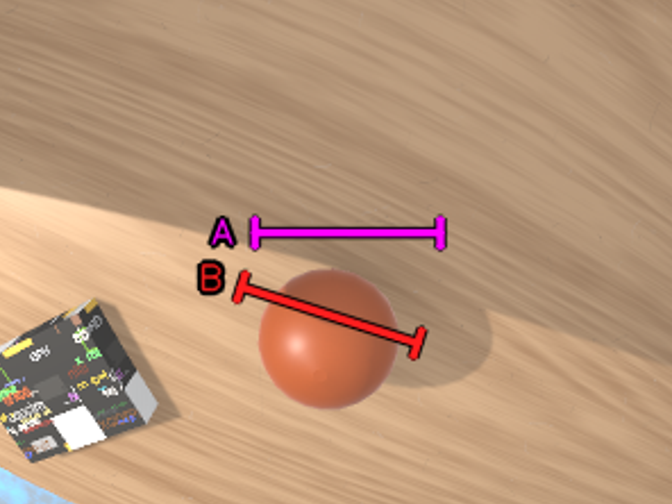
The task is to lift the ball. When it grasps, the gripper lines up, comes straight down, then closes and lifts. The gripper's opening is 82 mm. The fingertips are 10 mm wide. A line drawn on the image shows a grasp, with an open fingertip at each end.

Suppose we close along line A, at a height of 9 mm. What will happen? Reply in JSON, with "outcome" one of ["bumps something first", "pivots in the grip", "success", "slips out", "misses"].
{"outcome": "misses"}
